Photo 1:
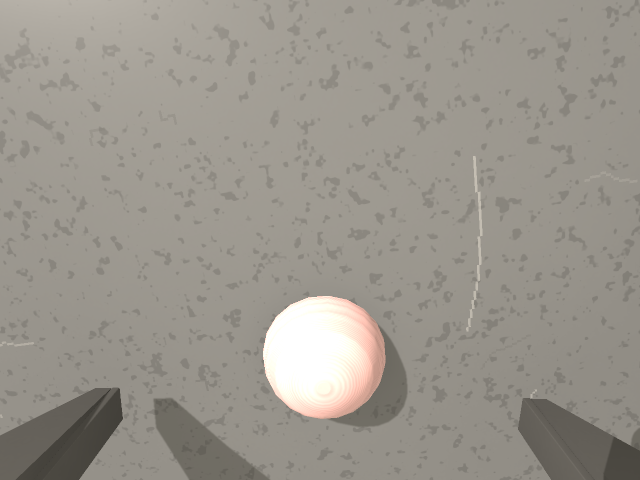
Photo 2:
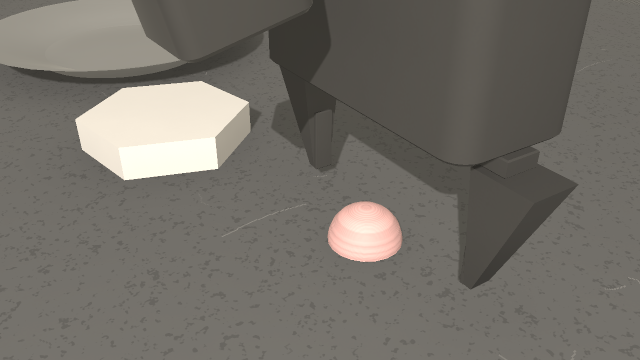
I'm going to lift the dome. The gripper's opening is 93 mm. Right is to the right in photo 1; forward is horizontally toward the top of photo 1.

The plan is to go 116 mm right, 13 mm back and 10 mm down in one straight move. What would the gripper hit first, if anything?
The dome
